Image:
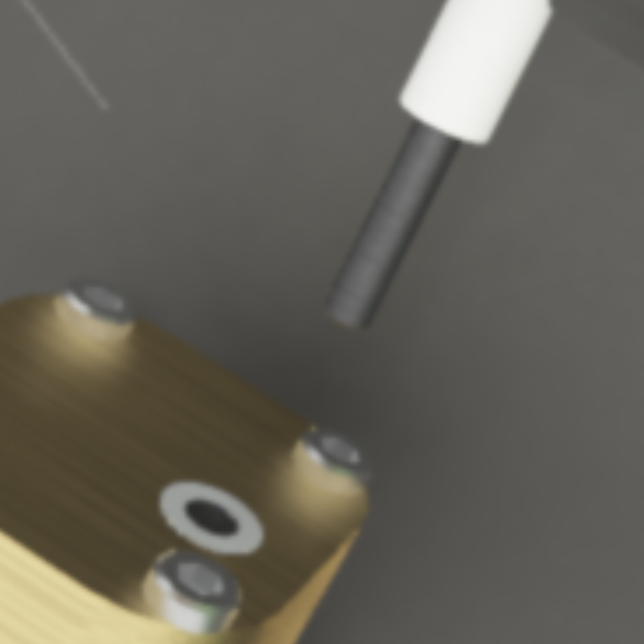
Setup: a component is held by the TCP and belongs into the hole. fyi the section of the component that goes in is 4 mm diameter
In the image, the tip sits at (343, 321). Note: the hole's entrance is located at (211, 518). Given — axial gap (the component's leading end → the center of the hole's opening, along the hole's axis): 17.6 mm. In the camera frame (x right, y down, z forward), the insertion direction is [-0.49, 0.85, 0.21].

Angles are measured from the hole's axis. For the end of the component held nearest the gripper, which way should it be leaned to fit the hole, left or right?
right
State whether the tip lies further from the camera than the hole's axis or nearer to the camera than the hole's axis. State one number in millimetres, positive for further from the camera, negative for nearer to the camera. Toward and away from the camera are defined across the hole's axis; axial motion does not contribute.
4.4
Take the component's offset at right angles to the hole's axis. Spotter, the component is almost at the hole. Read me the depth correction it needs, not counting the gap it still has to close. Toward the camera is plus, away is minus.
+4.4 mm
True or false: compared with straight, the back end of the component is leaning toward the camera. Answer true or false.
false
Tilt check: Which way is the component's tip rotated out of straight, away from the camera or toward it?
The tip is rotated 4° toward the camera.
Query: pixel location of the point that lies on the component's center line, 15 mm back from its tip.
(427, 153)
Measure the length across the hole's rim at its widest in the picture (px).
60
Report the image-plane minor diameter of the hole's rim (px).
31
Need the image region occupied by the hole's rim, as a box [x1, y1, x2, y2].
[184, 498, 239, 537]
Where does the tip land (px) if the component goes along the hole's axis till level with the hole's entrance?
(243, 501)
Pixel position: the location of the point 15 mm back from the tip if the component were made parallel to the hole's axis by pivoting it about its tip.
(433, 160)
